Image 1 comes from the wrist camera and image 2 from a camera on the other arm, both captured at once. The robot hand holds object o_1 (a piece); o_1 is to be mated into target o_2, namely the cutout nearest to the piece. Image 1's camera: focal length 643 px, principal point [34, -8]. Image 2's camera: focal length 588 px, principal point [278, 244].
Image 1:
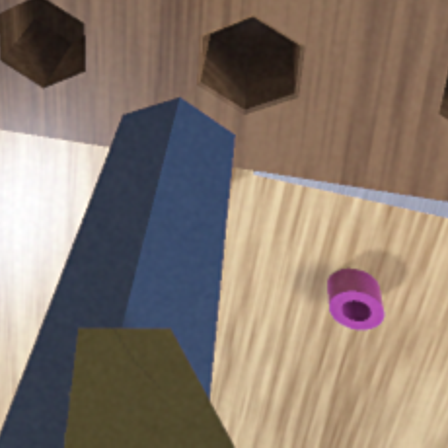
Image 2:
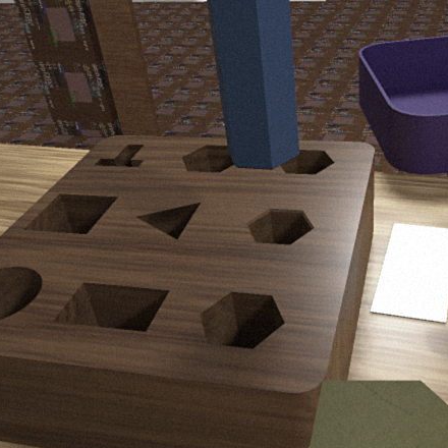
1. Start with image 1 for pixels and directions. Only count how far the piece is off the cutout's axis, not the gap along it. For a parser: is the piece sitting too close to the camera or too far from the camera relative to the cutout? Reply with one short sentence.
It is too far from the camera.
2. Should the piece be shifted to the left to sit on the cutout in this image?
No
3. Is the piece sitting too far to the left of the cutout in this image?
Yes
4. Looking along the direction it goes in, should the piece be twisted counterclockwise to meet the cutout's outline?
Yes.
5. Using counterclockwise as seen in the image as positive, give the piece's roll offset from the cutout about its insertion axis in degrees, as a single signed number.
-2
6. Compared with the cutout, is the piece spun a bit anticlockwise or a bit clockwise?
clockwise
